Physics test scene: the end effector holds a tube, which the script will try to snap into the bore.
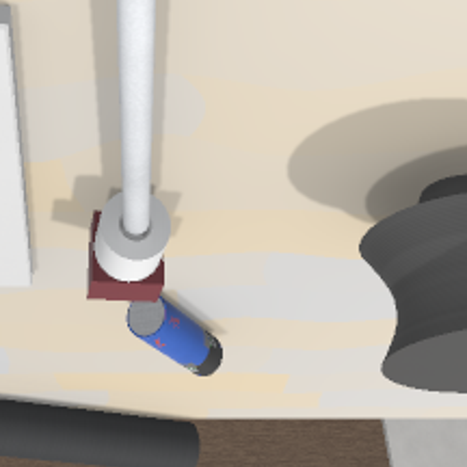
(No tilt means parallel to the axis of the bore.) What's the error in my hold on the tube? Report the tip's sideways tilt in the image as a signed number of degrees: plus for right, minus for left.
7°
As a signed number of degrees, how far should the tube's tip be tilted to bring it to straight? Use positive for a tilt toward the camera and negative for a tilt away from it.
+2°
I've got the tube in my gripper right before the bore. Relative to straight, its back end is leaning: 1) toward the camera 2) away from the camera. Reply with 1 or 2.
1
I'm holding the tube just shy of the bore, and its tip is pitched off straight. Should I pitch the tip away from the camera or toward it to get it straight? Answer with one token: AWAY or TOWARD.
TOWARD
